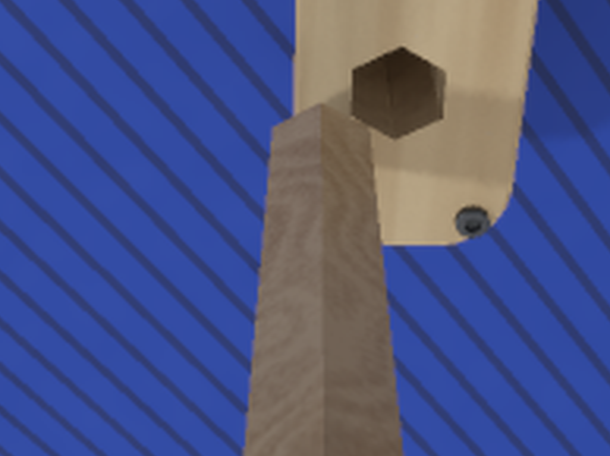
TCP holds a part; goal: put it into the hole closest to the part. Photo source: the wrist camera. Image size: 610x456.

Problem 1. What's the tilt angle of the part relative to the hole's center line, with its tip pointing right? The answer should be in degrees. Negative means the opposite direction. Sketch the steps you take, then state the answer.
Tip at (321, 150)
30 mm back along its center line: (322, 318)
If it were straight, that would be at (318, 317)
The difference has a component of 3.8 px right
At about 10.23 px/mm, that's 3.8 / 10.23 = 0.4 mm
Its rear end leans asin(0.4 / 30) = 1° that way, so its tip points left
So: -1

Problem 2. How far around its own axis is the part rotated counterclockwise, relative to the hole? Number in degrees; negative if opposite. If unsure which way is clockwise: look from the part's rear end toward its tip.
2

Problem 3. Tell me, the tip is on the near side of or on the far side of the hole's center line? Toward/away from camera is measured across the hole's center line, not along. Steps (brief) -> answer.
Tip at (321, 150), hole at (398, 94)
Gap along the axis ≈ 9.0 mm
Pushed straight in, it lands at (321, 114)
Its miss has a component of 16.1 px to the far side
Scale that way ≈ 6.38 px/mm
Offset = 16.1 / 6.38 = 2.5 mm
So: Far side
